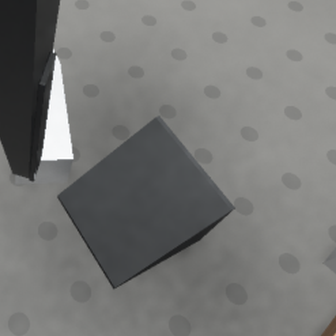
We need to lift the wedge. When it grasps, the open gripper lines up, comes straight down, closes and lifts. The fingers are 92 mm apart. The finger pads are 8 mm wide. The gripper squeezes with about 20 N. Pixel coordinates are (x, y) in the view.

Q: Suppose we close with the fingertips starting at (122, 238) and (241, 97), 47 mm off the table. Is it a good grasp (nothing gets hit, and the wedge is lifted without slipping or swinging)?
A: No
